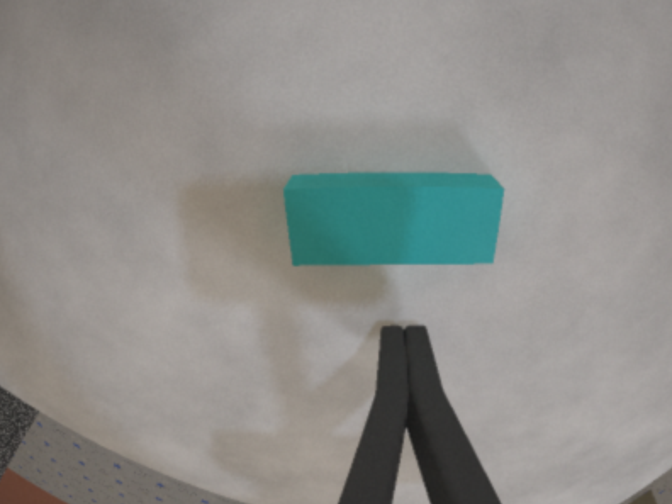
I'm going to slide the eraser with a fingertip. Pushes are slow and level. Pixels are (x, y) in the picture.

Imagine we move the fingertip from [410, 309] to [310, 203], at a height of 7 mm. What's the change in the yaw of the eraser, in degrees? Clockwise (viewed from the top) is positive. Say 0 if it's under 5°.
32
